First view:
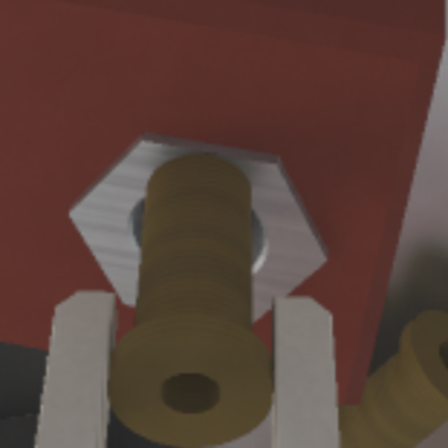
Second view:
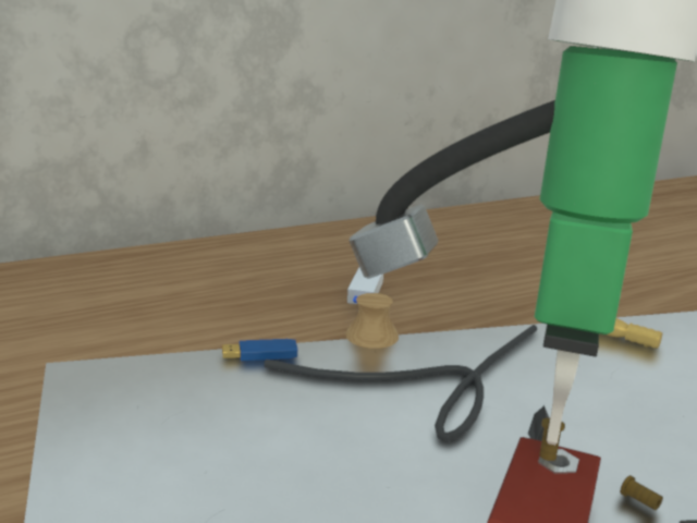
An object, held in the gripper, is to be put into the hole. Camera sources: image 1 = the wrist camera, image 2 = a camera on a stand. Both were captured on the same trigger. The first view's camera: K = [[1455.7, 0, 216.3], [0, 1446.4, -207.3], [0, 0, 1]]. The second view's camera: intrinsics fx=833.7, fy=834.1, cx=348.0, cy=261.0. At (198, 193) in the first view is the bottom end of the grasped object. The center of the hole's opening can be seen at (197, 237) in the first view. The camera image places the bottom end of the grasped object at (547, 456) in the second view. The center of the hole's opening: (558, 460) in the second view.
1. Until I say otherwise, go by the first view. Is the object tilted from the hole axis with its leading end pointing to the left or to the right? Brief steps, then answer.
Leading end at (198, 193)
10 mm back along its center line: (194, 288)
If it were straight, that would be at (179, 286)
The difference has a component of 15.2 px to the right
At about 13.18 px/mm, that's 15.2 / 13.18 = 1.2 mm
Its back end leans asin(1.2 / 10) = 7° that way, so its leading end points to the left
=> Left
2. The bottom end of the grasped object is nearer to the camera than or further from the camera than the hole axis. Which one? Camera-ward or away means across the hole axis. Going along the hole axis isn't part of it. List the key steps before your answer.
The first view: leading end at (198, 193), hole at (197, 237)
The second view: leading end at (547, 456), hole at (558, 460)
Let g be the gap along the axis, d the offset away from the first view's camera, and s the offset to the right in the first view
s ≈ -0.6 mm
In the first view it looks -3.4 mm out along the axis: 0.72 g + 0.69 d = -3.4
In the second view it looks -5.6 mm across the axis (right is positive): 0.99 d + 0.11 s = -5.6
Solving: g = 0.6 mm, d = -5.6 mm
=> Nearer
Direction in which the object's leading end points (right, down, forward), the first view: [0.02, -0.49, 0.87]
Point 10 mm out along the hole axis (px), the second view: (561, 444)
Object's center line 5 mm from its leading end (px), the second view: (549, 448)
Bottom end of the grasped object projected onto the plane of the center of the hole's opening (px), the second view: (547, 457)
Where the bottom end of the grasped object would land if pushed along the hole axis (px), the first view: (200, 188)
